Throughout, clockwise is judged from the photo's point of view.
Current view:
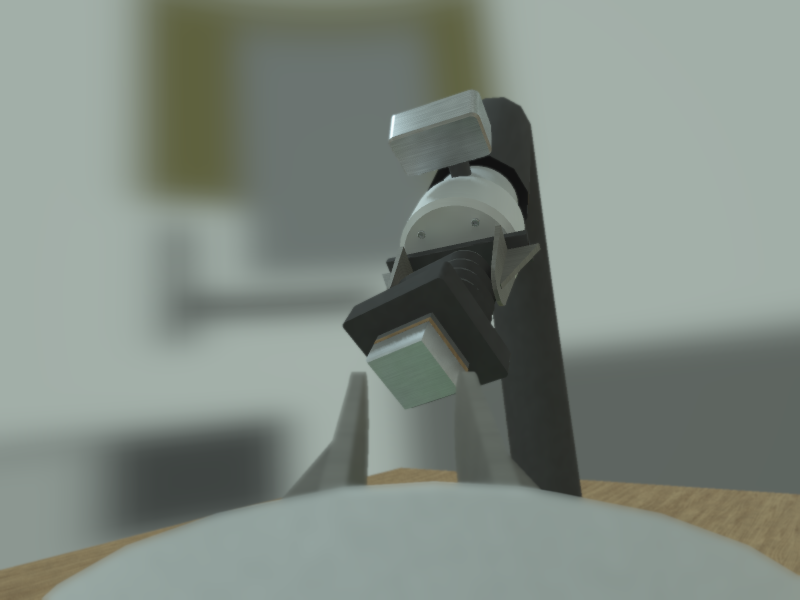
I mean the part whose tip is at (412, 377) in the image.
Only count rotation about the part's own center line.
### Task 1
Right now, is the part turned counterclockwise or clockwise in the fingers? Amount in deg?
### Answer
Counterclockwise, 16°
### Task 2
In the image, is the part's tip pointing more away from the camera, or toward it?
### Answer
Toward
